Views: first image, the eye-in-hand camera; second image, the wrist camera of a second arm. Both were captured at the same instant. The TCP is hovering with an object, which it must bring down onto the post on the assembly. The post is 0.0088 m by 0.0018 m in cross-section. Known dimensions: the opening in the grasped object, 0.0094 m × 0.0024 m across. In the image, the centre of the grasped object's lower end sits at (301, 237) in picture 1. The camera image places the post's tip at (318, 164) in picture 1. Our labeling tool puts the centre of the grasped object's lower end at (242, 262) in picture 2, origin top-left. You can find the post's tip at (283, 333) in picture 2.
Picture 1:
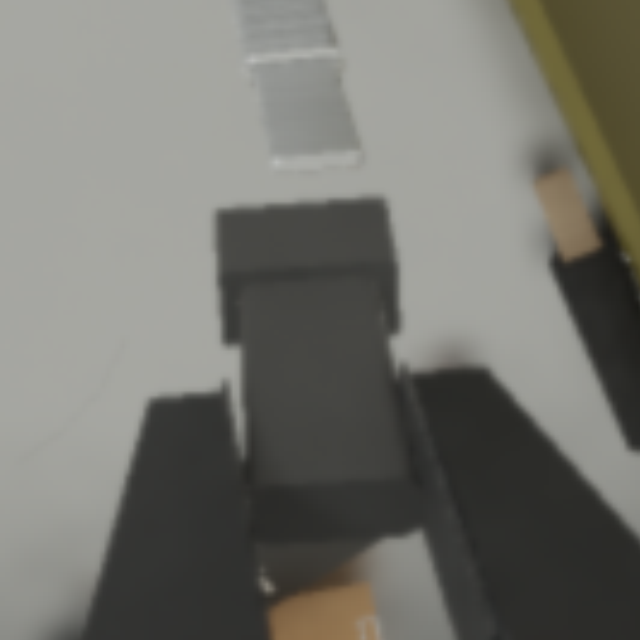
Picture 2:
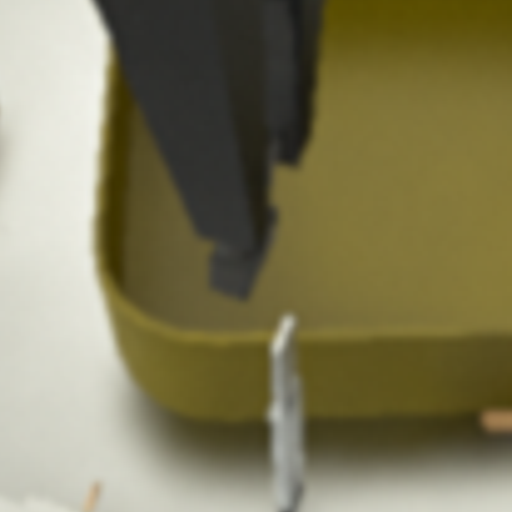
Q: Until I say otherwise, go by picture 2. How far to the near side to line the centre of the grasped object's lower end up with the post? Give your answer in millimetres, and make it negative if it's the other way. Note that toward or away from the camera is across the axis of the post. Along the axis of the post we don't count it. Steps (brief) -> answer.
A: Picture 2: leading end at (242, 262), post at (283, 333)
Picture 1: leading end at (301, 237), post at (318, 164)
Let g be the gap along the axis, d the offset away from picture 2's camera, and s the offset to the right in picture 2
s ≈ -6.8 mm
In picture 2 it looks 12.7 mm out along the axis: 0.52 g + 0.85 d + 0.02 s = 12.7
In picture 1 it looks -2.9 mm across the axis (right is positive): 0.97 d + 0.25 s = -2.9
Solving: g = 26.7 mm, d = -1.2 mm
Final answer: -1.2
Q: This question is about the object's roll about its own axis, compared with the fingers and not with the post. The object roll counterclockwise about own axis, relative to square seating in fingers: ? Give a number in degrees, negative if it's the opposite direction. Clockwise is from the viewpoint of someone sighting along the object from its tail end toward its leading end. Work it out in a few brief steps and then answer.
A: Across its leading end, its midline runs from (222, 255) to (261, 269)
Square in the fingers, that would run from (222, 255) to (261, 269)
So it's rolled about 0°
Final answer: 0
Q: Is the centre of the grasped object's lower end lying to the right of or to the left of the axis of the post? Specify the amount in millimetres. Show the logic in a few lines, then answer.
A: Leading end at (242, 262), post at (283, 333)
Gap along the axis ≈ 26.8 mm
Pushed straight on, it lands at (248, 341)
Its miss has a component of 34.9 px left
Scale that way ≈ 5.14 px/mm
Offset = 34.9 / 5.14 = 6.8 mm
Final answer: left, 6.8 mm
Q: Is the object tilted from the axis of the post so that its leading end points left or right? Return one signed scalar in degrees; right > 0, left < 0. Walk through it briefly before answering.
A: Leading end at (242, 262)
10 mm back along its center line: (244, 232)
If it were straight, that would be at (239, 229)
The difference has a component of 5.3 px right
At about 5.94 px/mm, that's 5.3 / 5.94 = 0.9 mm
Its tail end leans asin(0.9 / 10) = 5° that way, so its leading end points left
Final answer: -5
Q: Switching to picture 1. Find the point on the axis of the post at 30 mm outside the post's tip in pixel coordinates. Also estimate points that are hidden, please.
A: (355, 310)
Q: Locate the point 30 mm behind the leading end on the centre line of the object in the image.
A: (328, 462)
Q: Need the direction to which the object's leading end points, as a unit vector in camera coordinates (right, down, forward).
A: [0.06, -0.52, 0.85]
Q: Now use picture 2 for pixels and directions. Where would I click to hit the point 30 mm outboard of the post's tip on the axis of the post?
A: (279, 243)
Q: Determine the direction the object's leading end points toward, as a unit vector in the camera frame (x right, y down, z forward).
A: [-0.13, 0.32, 0.94]
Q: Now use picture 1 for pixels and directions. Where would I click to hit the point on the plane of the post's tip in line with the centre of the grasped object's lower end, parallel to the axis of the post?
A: (274, 114)
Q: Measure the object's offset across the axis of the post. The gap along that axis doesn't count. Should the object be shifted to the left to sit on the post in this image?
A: No
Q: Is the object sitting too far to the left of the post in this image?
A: Yes
